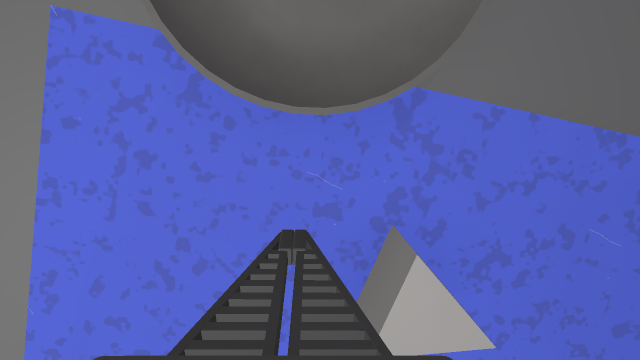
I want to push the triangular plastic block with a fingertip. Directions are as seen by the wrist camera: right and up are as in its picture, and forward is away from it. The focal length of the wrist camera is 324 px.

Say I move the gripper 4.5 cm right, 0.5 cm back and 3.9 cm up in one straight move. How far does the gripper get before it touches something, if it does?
All the way

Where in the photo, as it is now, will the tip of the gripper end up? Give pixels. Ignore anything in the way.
(387, 157)

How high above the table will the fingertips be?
1.5 cm
